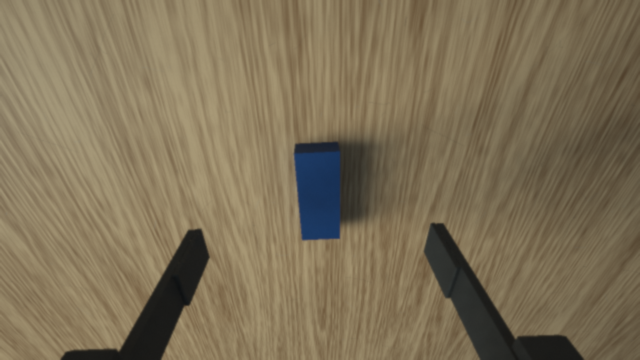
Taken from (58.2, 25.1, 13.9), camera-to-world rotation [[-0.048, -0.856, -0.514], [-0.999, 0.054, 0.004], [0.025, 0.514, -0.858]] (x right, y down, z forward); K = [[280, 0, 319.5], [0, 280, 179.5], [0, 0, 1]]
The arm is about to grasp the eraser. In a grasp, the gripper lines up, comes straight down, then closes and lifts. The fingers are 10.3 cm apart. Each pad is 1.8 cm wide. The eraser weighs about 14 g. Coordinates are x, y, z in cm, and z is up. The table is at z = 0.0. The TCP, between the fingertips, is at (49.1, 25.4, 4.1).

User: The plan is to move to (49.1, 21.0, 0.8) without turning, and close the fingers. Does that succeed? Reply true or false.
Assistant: false

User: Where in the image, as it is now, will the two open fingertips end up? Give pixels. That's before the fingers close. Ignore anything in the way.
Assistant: (303, 196) and (483, 192)

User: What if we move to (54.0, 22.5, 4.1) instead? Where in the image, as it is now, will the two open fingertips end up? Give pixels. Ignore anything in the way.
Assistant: (251, 140) and (523, 135)

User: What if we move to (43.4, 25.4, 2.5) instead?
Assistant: (238, 292) and (404, 287)

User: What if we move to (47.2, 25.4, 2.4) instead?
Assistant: (224, 245) and (410, 240)

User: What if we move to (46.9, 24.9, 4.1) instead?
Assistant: (226, 274) and (429, 268)

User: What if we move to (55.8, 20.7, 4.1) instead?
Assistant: (295, 88) and (592, 83)

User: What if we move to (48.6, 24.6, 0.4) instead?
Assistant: (243, 203) and (416, 199)

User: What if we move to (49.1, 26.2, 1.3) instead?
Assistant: (209, 207) and (395, 203)
